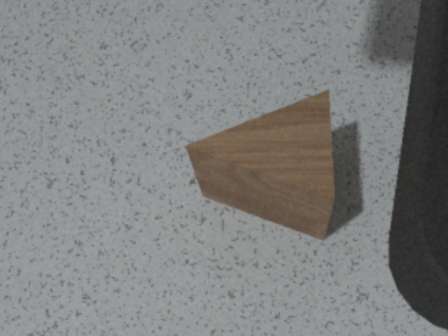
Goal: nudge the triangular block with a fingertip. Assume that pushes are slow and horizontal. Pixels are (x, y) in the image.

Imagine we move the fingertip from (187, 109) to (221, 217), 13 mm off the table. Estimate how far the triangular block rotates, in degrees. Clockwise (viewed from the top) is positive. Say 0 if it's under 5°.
-53

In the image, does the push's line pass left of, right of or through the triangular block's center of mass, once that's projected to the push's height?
Left of it

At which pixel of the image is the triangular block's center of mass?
(282, 172)

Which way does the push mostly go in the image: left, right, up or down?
down
